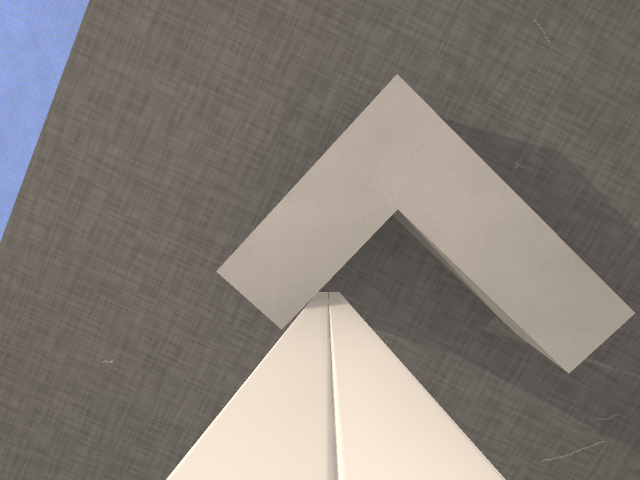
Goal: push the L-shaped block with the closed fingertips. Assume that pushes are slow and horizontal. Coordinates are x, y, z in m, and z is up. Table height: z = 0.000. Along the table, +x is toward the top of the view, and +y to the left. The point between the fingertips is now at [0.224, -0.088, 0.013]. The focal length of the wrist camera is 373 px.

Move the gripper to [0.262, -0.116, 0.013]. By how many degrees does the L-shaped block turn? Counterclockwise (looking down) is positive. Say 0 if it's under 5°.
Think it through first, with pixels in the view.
The push goes from [328, 295] to [403, 197].
In the view, it goes mostly up.
The center of mass is at [413, 229].
The push's line passes left of the center of mass.
Pushing up, left of the center of mass, turns it clockwise.
Answer: -6
